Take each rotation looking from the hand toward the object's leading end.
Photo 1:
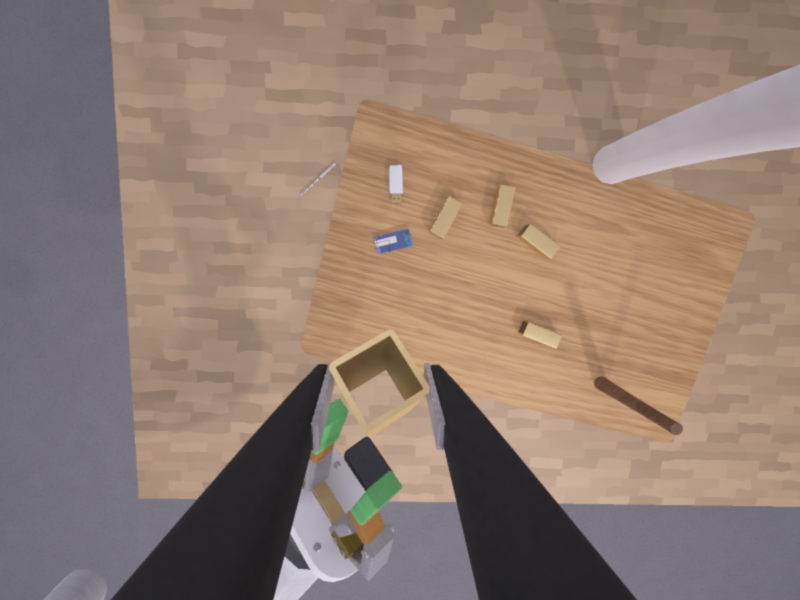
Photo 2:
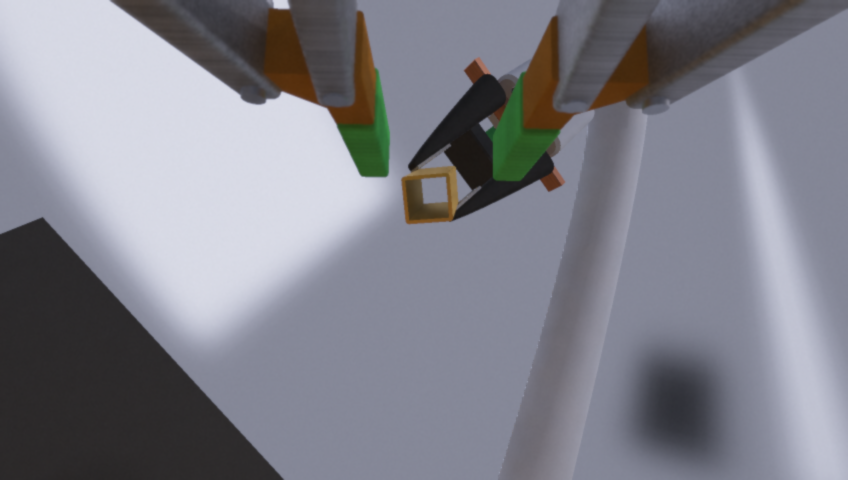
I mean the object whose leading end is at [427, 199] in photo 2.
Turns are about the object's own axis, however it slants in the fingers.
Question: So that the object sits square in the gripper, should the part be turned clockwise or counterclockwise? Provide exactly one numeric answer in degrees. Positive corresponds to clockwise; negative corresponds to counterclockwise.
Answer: 32
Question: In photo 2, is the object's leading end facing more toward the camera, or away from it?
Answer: Toward
